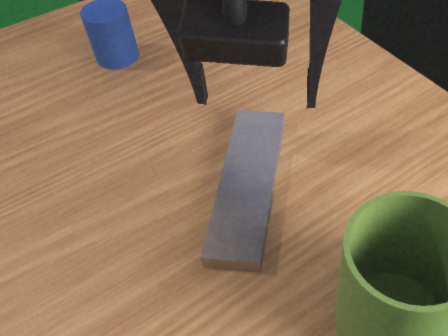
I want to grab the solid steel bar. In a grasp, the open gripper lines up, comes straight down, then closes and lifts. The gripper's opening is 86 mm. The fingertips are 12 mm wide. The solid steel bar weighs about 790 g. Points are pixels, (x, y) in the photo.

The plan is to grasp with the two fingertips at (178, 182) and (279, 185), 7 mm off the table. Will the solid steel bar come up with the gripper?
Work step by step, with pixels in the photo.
Way in: clear.
The fingers overlap it by 8 mm from their tips.
Width at the pads: 44 mm
Once gripped, the pads press on it head-on.
Weight: about 790 g
Center of mass: (248, 182), 2 mm horizontally from the middle of where it's gripped
The pads can hold that.
Answer: Yes.
